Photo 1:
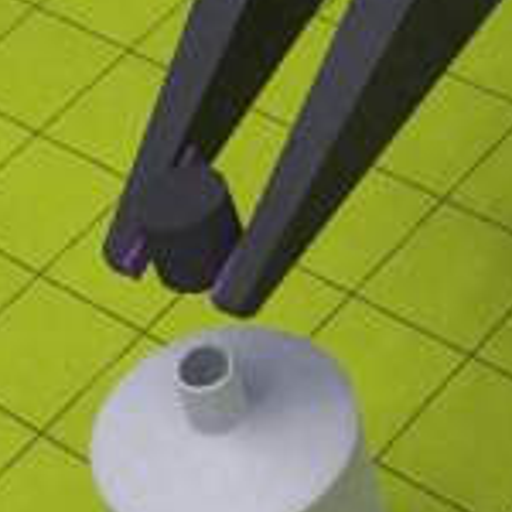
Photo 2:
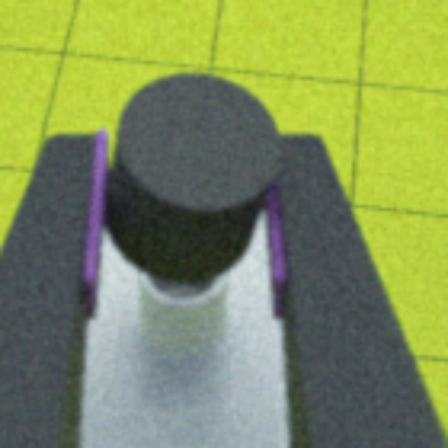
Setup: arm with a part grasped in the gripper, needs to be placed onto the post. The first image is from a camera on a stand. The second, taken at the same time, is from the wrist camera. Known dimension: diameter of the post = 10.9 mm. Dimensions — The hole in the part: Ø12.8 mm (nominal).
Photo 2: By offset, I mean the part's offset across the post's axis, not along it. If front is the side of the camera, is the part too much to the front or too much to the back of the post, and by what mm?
Too much to the front, 6.9 mm.
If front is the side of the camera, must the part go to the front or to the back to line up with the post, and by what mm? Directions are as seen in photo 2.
To the back, 6.9 mm.
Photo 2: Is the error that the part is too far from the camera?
No
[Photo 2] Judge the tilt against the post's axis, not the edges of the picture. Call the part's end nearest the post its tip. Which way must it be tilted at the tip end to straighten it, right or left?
right
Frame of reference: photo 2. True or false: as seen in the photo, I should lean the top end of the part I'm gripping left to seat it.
True
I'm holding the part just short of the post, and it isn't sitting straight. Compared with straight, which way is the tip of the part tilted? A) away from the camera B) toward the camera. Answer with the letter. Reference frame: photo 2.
A
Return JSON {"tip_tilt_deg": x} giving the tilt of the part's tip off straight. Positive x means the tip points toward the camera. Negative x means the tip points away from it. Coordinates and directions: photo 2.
{"tip_tilt_deg": -3}
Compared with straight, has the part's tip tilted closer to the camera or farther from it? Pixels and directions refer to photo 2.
Farther from the camera.
